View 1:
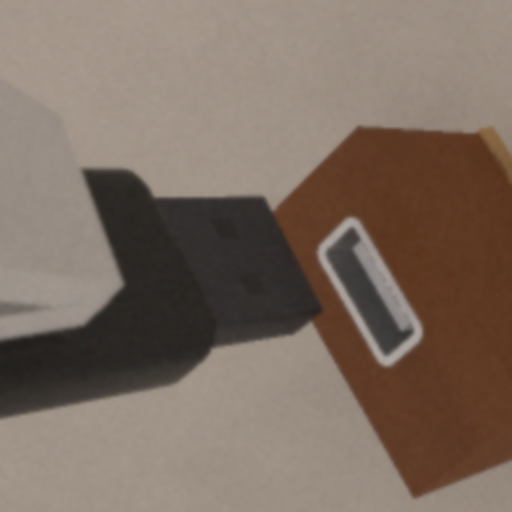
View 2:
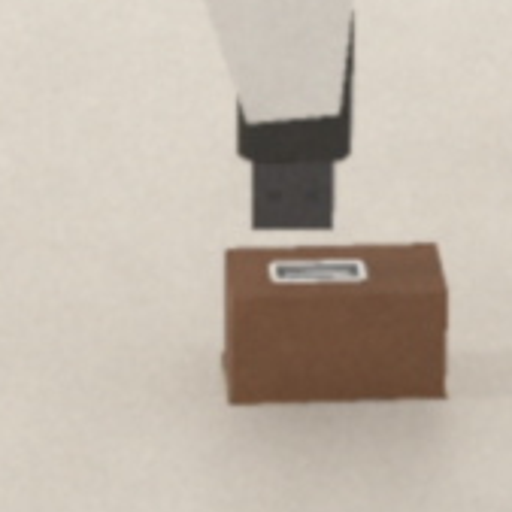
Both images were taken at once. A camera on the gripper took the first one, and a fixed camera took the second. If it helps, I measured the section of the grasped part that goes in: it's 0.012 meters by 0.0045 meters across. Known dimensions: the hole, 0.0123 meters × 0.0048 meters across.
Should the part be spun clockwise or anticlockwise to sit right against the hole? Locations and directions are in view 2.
anticlockwise
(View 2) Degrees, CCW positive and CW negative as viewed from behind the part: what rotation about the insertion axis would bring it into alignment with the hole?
3°
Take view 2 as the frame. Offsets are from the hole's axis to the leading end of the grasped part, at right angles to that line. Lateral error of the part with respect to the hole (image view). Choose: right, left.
Left
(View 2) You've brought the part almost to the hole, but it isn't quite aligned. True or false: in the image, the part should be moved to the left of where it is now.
False
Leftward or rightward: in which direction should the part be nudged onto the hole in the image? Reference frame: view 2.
Rightward
